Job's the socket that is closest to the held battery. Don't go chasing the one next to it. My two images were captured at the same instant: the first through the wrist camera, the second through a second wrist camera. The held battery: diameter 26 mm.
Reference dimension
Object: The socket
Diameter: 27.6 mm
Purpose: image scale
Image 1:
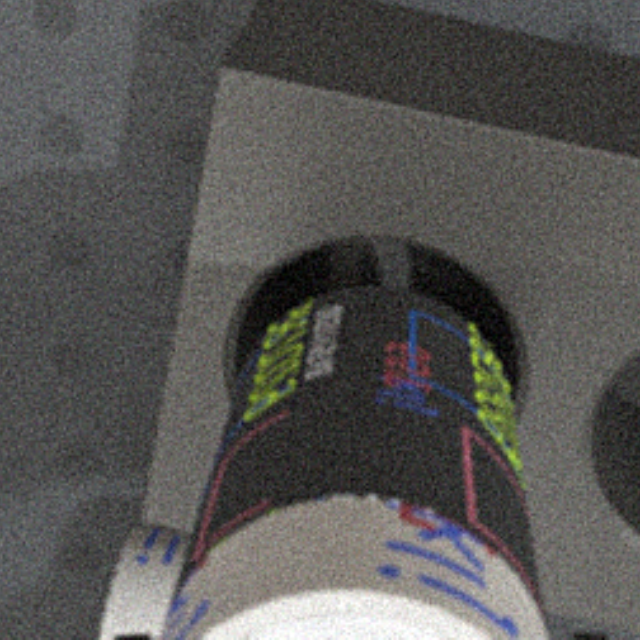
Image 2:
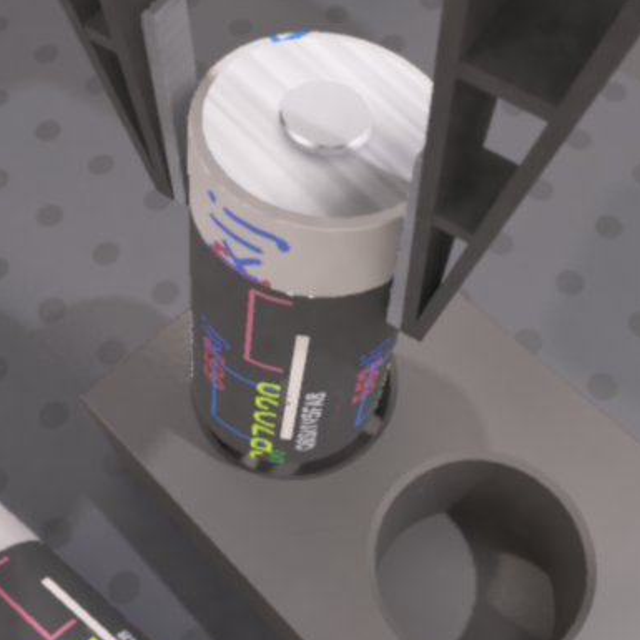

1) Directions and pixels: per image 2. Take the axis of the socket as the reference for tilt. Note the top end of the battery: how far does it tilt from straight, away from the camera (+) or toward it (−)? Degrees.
3.9°

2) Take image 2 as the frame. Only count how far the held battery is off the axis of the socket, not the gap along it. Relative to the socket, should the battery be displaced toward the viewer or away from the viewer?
Away from the viewer

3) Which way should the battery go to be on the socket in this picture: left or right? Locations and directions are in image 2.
right

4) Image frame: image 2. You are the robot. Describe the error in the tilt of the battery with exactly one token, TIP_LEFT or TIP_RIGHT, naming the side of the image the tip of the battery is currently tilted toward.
TIP_LEFT
